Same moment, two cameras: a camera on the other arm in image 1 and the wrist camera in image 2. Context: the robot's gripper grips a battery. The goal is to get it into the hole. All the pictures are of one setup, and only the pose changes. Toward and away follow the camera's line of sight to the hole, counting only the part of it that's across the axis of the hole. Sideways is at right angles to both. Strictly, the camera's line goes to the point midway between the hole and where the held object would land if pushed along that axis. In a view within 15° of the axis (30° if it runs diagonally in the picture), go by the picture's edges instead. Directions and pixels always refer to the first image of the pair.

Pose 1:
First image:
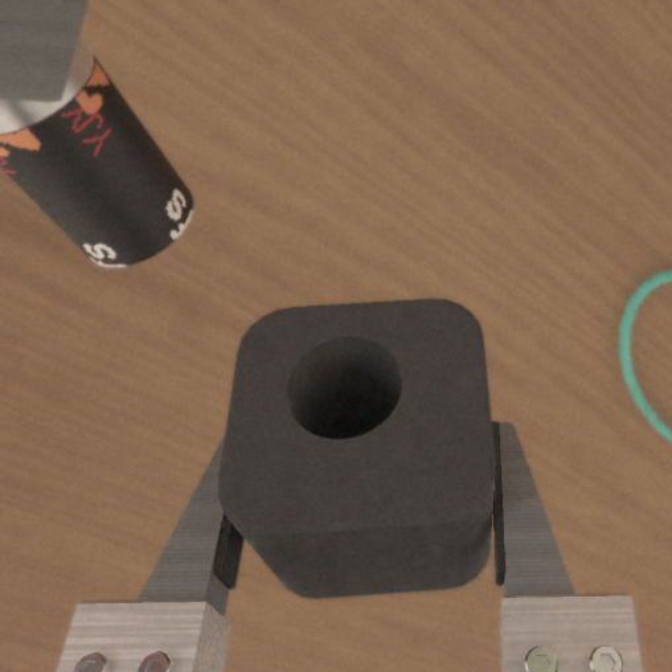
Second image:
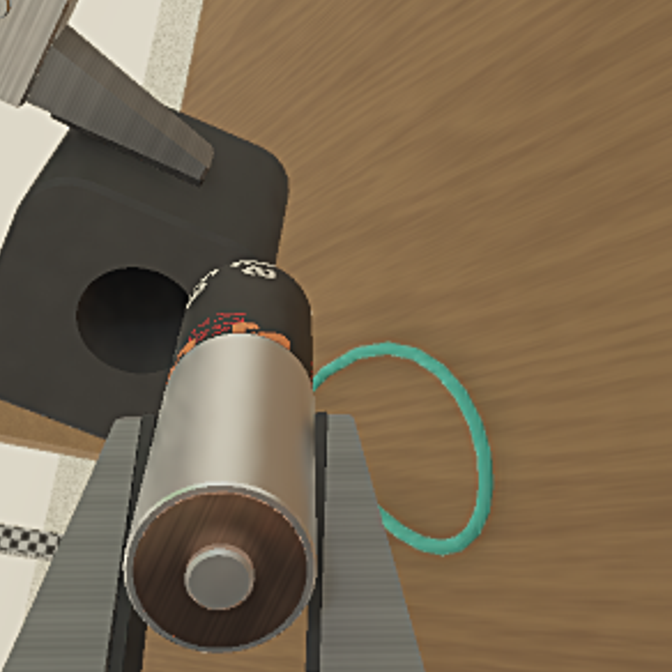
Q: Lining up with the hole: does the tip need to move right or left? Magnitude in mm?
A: 15.5 mm right
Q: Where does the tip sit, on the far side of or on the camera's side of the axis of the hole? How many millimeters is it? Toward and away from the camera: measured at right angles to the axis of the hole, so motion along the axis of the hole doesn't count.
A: 18.6 mm to the far side
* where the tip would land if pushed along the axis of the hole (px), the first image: [203, 334]

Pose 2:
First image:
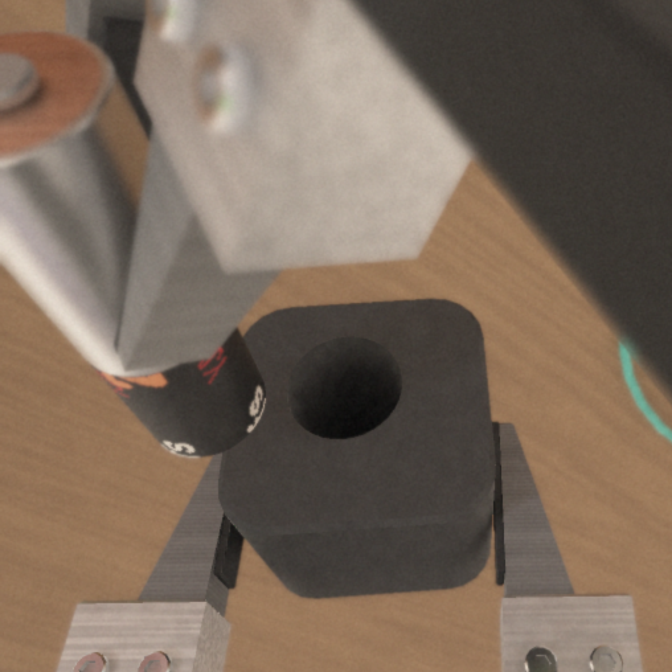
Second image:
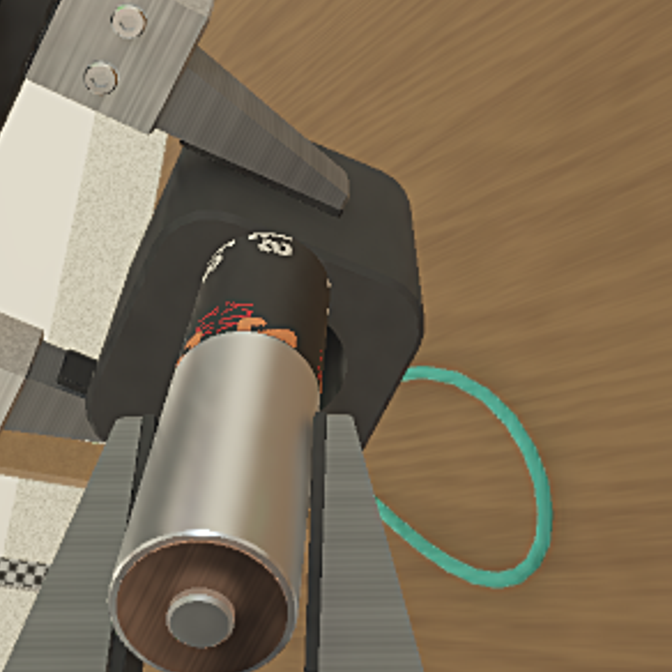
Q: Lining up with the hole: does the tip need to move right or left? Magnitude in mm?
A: 16.9 mm right
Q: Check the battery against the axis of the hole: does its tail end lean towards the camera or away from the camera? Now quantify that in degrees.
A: 2° towards
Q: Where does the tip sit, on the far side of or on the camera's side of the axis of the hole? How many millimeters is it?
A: 0.3 mm to the camera's side
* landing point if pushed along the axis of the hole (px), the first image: [232, 441]

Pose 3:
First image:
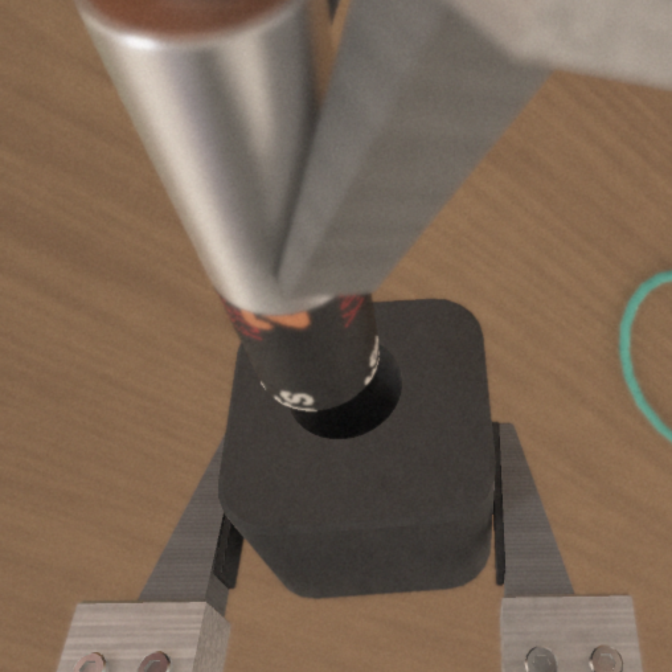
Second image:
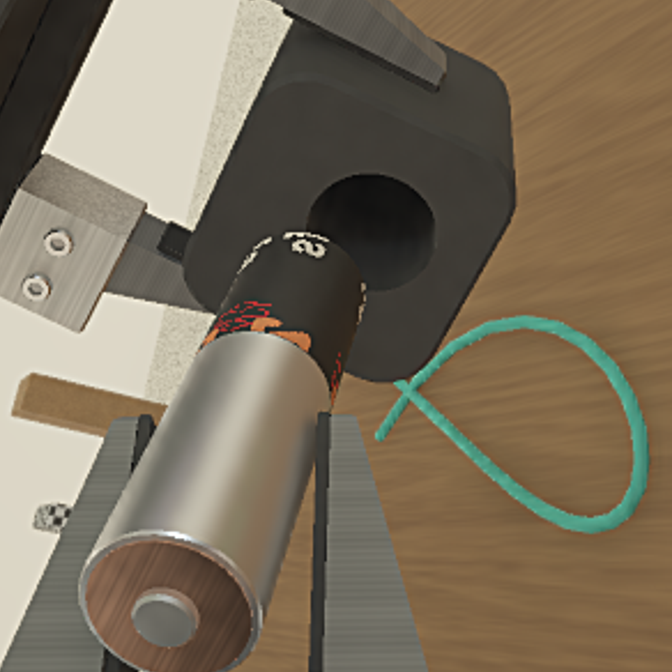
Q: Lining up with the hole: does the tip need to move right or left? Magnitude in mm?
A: 1.9 mm right
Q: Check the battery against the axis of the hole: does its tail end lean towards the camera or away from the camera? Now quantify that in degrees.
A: 4° towards
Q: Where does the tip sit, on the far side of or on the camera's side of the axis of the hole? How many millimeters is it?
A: 6.4 mm to the camera's side
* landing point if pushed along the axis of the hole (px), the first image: [343, 428]

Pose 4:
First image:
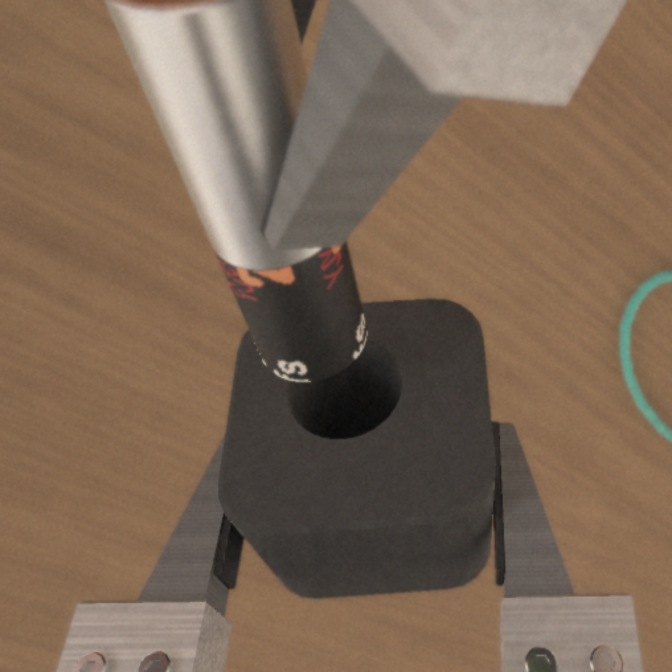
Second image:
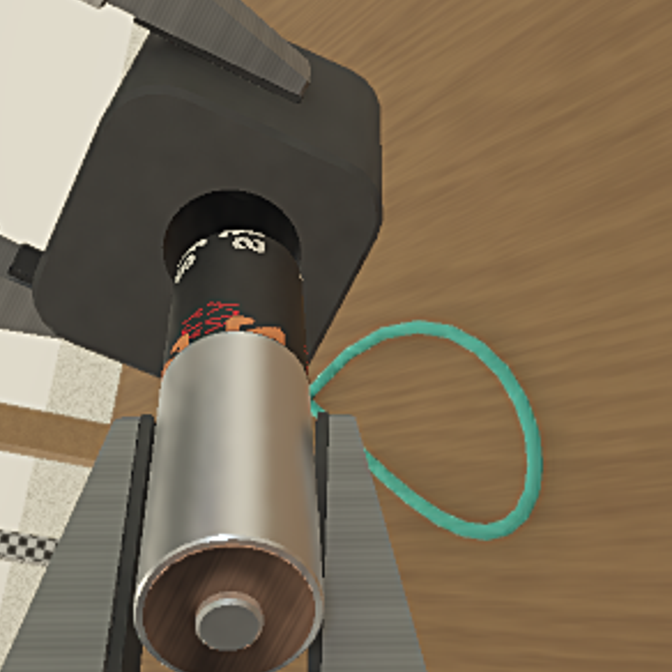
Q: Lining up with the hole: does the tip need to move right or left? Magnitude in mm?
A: 2.0 mm right
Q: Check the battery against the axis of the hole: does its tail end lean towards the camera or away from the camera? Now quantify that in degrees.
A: 5° away
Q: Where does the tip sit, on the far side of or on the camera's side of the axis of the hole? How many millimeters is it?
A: 1.7 mm to the far side
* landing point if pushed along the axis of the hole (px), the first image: [328, 380]

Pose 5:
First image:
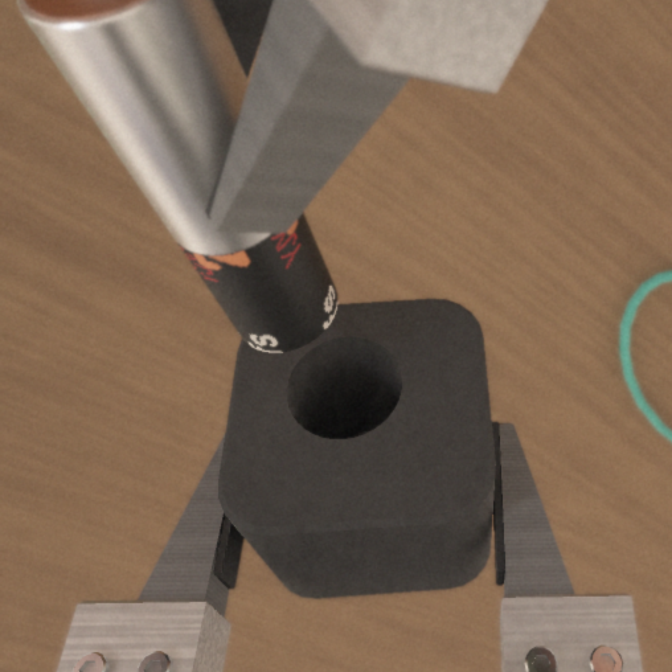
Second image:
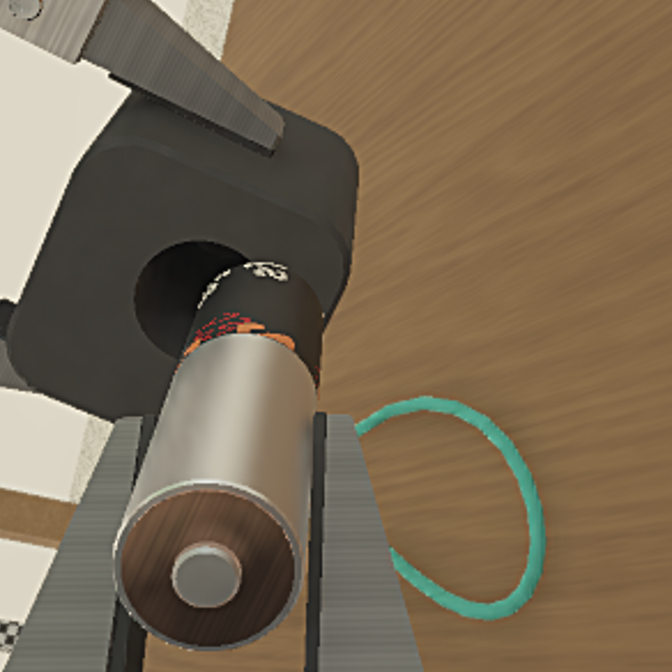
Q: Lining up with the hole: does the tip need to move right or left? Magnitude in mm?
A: 4.0 mm right
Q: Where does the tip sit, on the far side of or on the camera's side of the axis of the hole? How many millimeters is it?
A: 8.0 mm to the far side
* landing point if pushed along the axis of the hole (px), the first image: [303, 351]

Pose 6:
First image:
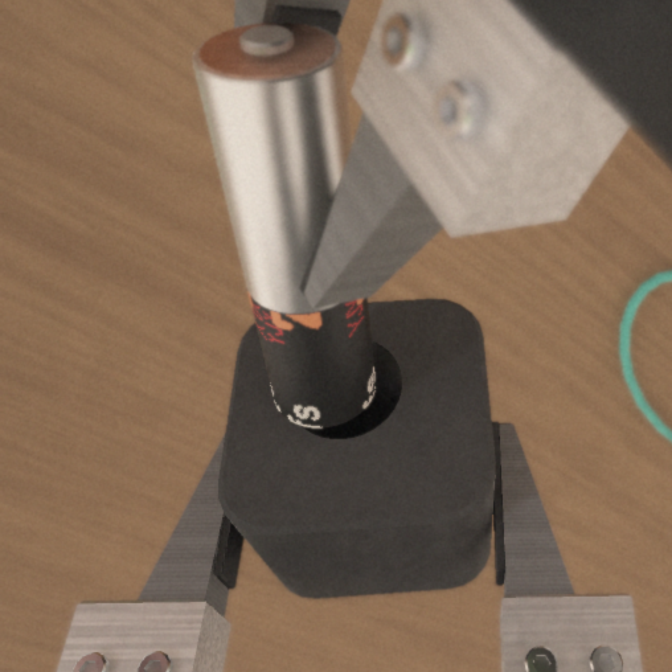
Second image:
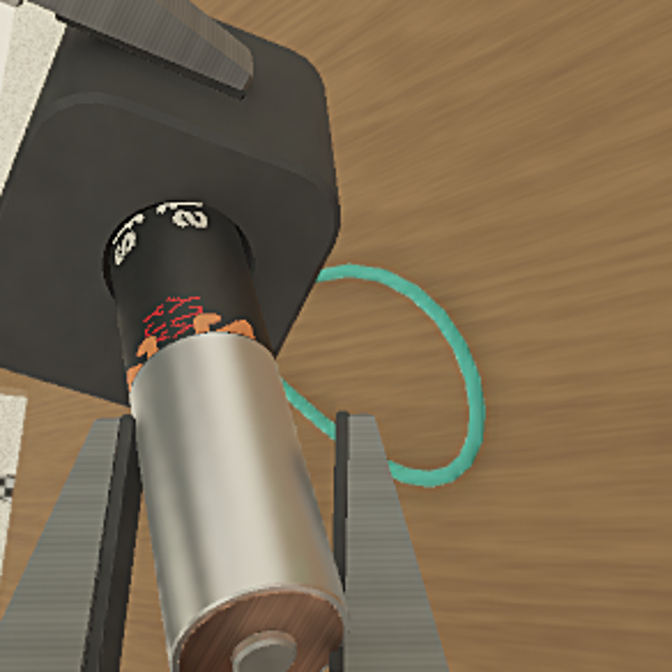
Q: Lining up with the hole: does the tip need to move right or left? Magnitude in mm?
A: 2.7 mm right
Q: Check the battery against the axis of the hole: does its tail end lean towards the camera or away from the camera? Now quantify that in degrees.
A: 11° away
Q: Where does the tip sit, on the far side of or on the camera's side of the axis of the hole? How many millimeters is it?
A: 0.4 mm to the camera's side
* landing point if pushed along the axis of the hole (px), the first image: [327, 394]
